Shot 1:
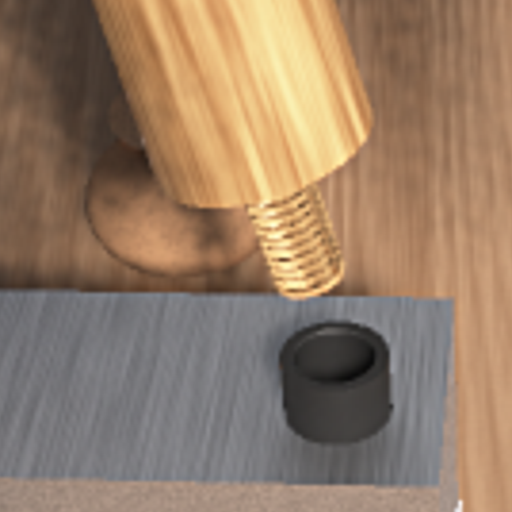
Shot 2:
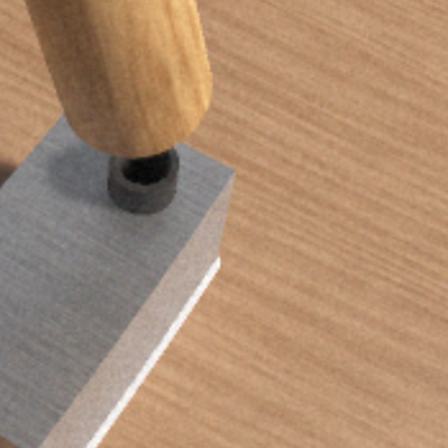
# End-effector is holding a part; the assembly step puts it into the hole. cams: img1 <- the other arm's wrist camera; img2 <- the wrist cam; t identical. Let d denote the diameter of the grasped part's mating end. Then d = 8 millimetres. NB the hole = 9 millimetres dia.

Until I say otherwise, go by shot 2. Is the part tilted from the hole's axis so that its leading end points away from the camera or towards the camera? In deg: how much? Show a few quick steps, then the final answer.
Leading end at (149, 134)
30 mm back along its center line: (123, 43)
If it were straight, that would be at (159, 13)
The difference has a component of 28.7 px towards the camera
At about 5.35 px/mm, that's 28.7 / 5.35 = 5.4 mm
Its back end leans asin(5.4 / 30) = 10° that way, so its leading end points away from the camera
=> away, 10°

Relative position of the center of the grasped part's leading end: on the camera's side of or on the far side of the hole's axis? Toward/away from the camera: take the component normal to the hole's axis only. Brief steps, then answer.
Shot 2: leading end at (149, 134), hole at (144, 162)
Shot 1: leading end at (310, 278), hole at (334, 355)
Let g be the gap along the axis, d the offset away from shot 2's camera, and s the offset to the right in shot 2
s ≈ 0.4 mm
In shot 2 it looks 4.6 mm out along the axis: 0.56 g + 0.83 d = 4.6
In shot 1 it looks 8.3 mm out along the axis: 0.78 g + 0.21 d - 0.59 s = 8.3
Solving: g = 11.5 mm, d = -2.3 mm
=> camera's side

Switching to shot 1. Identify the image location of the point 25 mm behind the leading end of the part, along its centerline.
(237, 68)

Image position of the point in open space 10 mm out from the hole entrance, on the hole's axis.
(329, 282)

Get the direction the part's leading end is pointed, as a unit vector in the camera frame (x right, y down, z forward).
[0.24, 0.75, 0.61]

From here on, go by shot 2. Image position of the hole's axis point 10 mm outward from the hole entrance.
(146, 129)

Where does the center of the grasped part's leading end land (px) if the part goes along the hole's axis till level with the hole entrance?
(145, 173)

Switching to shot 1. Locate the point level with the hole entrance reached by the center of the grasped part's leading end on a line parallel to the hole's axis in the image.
(317, 363)

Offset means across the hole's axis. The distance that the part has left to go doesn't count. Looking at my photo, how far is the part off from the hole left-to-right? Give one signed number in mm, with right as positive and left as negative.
-1.9 mm

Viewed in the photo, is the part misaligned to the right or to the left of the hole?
Left
